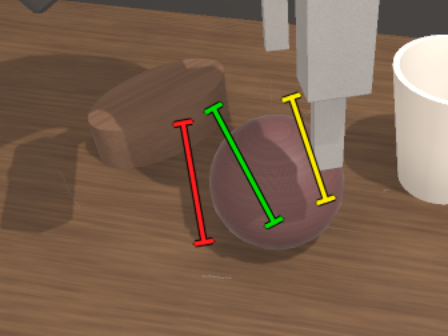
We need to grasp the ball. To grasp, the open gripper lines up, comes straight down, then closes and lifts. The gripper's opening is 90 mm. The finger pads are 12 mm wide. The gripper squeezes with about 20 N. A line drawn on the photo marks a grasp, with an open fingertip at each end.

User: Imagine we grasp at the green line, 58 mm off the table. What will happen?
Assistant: It slips out of the fingers as they lift.
